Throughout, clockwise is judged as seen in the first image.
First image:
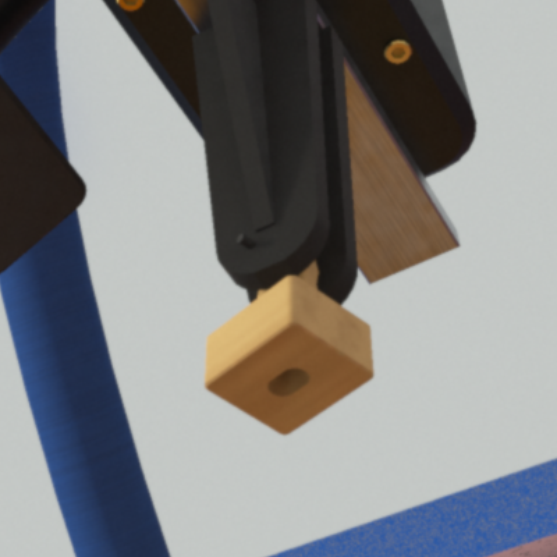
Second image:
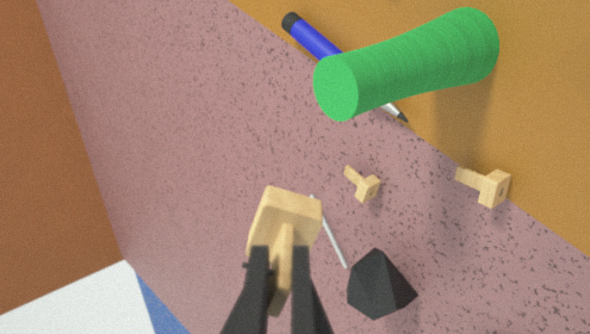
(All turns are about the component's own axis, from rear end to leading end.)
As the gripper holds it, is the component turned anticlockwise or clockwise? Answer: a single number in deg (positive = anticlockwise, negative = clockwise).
19
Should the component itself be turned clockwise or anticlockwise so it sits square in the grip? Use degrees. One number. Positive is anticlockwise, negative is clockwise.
-19
